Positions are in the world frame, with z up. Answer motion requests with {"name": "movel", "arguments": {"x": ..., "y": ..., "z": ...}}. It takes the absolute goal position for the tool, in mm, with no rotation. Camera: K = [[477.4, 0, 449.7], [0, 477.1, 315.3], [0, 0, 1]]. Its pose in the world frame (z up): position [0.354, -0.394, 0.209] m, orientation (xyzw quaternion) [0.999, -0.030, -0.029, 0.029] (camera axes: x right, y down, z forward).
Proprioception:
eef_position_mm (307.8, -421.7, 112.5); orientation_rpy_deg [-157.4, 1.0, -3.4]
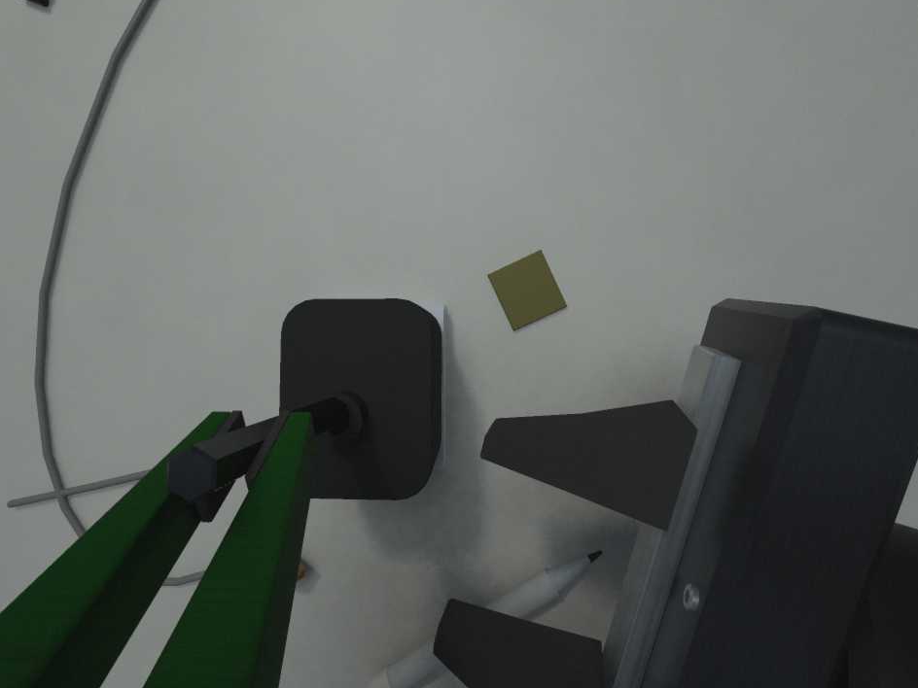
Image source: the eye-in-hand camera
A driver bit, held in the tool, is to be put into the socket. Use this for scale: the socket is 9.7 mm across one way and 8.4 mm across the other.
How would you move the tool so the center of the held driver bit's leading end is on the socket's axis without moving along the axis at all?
{"name": "movel", "arguments": {"x": 307.6, "y": -424.6, "z": 112.8}}
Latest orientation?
[-157.4, 1.0, -3.4]
